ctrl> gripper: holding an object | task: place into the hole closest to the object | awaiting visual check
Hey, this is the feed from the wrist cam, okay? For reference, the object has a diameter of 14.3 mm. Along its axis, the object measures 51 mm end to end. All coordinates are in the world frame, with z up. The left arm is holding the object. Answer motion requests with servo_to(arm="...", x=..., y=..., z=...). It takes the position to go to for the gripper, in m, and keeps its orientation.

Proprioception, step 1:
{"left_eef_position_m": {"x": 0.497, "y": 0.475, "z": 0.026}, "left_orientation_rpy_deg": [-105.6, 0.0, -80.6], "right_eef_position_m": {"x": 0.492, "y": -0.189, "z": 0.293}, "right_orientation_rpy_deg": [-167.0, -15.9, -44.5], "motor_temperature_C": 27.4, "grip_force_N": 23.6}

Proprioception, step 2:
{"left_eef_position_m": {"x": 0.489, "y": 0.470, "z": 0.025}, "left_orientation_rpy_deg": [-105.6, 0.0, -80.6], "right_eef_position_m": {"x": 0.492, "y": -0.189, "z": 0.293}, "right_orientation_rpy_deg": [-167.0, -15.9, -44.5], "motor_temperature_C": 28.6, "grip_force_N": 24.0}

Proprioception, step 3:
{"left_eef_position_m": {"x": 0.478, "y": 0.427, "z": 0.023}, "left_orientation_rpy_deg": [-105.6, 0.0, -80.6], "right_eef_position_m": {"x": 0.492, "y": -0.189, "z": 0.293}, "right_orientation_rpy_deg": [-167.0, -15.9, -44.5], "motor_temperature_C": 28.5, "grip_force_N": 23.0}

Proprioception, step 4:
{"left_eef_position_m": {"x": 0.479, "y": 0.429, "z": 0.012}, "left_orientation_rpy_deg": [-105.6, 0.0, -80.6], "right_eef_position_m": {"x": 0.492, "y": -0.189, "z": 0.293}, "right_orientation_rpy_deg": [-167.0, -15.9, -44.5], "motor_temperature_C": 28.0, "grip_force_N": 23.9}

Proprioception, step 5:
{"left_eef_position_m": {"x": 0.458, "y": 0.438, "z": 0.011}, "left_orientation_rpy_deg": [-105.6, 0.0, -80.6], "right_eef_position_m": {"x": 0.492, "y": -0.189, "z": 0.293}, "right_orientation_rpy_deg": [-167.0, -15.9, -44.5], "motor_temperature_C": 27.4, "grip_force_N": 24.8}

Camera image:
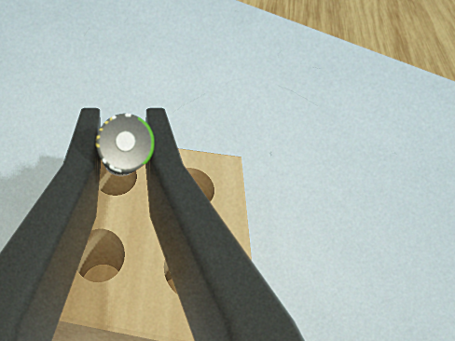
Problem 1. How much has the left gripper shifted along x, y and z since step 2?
{"x": -0.031, "y": -0.032, "z": -0.014}

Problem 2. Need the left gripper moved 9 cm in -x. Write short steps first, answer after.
Now at {"x": 0.458, "y": 0.438, "z": 0.011}
Move by {"x": -0.090, "y": 0.000, "z": 0.000}
x: 0.458 - 0.090 = 0.368
y: 0.438 + 0.000 = 0.438
z: 0.011 + 0.000 = 0.011
Final answer: servo_to(arm="left", x=0.368, y=0.438, z=0.011)

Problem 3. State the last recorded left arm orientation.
[-105.6, 0.0, -80.6]

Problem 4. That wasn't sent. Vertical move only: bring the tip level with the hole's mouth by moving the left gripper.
servo_to(arm="left", x=0.458, y=0.438, z=0.003)
